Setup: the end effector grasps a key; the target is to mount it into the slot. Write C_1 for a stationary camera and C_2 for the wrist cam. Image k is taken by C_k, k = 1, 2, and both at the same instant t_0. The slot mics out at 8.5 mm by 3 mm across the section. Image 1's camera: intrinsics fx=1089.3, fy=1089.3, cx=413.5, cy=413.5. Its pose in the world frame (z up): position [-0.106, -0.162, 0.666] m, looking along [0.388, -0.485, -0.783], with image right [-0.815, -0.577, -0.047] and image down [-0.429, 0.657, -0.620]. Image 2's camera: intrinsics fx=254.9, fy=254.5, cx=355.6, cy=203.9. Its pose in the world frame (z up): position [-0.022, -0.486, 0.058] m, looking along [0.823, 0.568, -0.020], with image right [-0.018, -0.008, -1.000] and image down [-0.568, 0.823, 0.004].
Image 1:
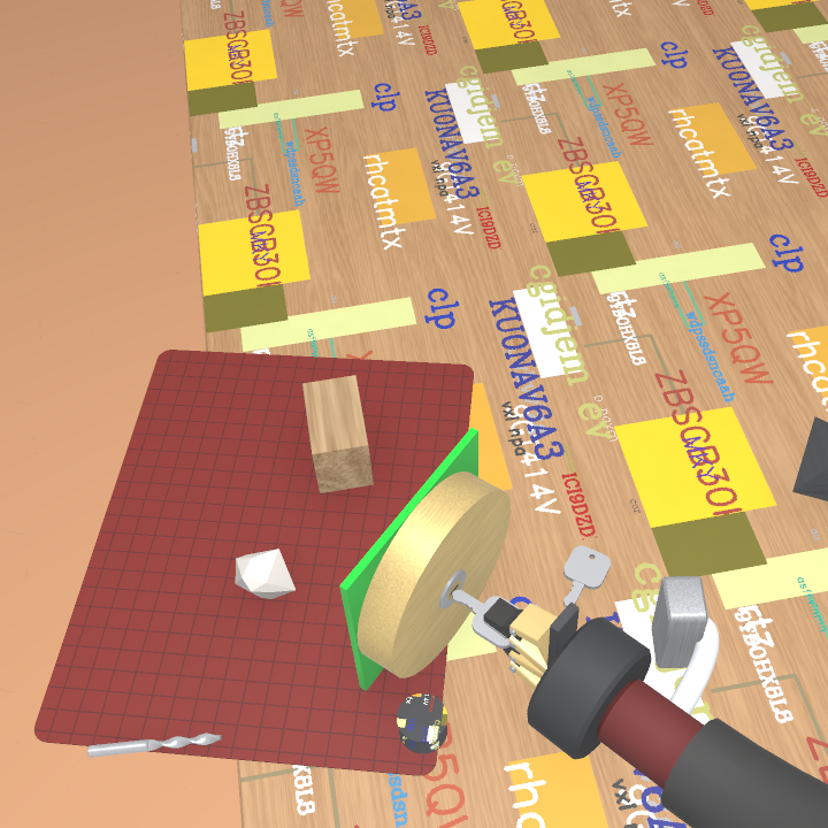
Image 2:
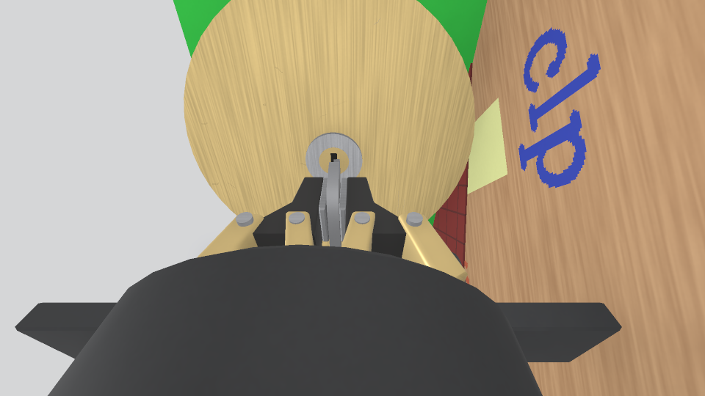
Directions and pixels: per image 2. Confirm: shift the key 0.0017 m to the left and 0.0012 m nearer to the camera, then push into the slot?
Yes. It's already straight, so go ahead.
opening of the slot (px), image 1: (454,590)
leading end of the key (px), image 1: (453,593)
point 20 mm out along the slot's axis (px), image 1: (481,606)
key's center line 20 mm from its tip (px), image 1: (479,609)
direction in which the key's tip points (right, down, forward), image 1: [-0.81, -0.45, 0.38]
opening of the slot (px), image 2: (334,161)
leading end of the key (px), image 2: (337,164)
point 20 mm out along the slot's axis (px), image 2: (331,182)
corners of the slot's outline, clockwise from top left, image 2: (330,153), (336,153), (337,169), (331,169)
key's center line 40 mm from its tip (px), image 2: (334,215)
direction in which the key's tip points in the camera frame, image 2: [-0.04, -0.58, 0.81]
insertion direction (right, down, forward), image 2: [-0.02, -0.57, 0.82]
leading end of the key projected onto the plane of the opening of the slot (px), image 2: (337,164)
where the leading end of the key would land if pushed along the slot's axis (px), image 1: (452,592)
